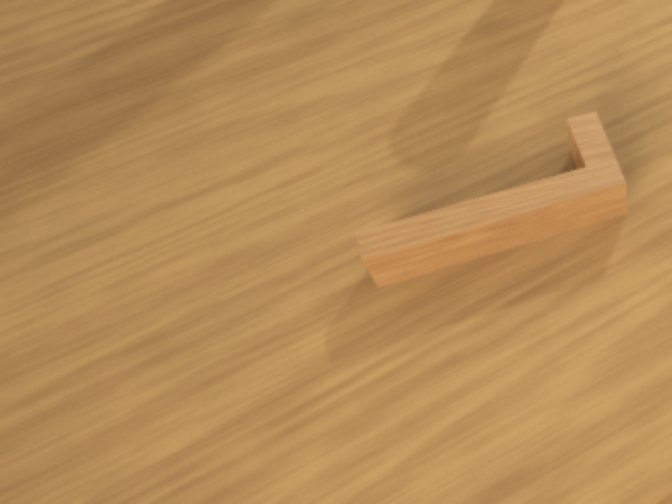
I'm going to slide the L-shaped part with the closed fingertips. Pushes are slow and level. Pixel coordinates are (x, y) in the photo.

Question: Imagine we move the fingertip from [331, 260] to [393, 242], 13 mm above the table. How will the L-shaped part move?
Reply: It slides along with almost no turn.
